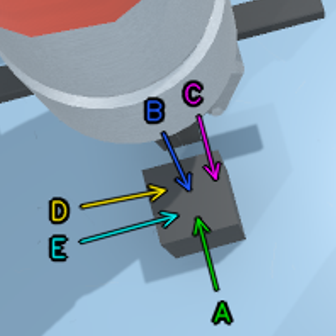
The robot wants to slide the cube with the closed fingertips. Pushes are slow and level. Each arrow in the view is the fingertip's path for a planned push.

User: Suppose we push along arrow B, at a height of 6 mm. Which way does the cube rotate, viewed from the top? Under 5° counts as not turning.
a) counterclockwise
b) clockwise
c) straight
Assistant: c
